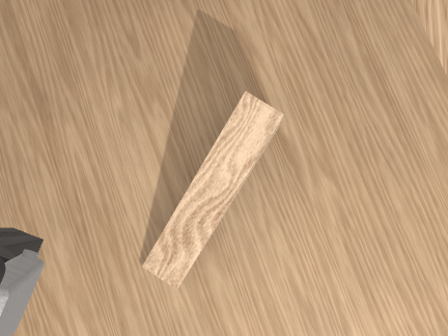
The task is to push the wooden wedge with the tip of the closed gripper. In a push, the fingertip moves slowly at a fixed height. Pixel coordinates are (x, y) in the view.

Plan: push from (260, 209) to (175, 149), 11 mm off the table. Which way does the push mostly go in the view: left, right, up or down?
left

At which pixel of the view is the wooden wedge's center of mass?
(226, 170)

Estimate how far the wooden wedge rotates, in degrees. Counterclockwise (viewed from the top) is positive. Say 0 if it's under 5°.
-44
